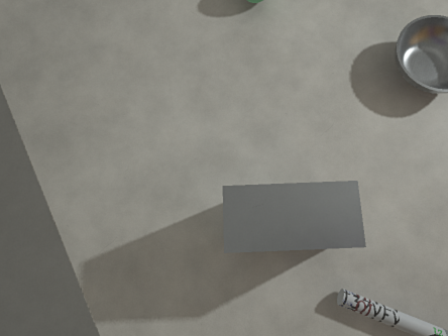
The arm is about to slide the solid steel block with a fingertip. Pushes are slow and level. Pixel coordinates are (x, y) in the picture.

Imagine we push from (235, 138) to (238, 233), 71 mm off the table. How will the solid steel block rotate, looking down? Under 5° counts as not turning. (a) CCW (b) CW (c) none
a
